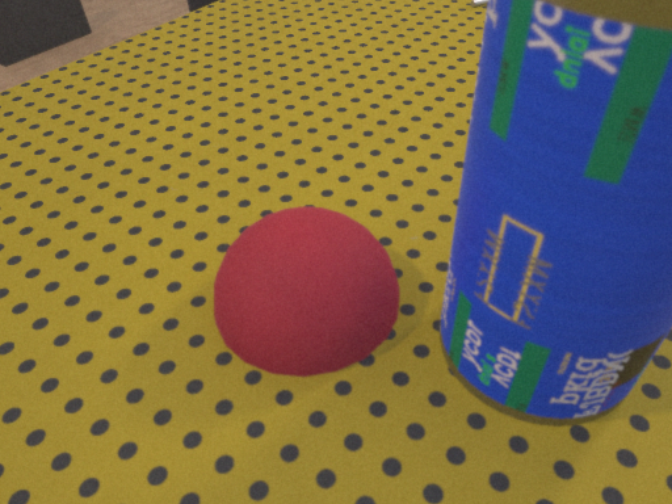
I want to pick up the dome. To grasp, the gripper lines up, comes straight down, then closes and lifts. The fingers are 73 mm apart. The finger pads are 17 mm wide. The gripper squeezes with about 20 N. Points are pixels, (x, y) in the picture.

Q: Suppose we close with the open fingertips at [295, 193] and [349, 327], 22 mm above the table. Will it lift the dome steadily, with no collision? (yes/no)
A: no
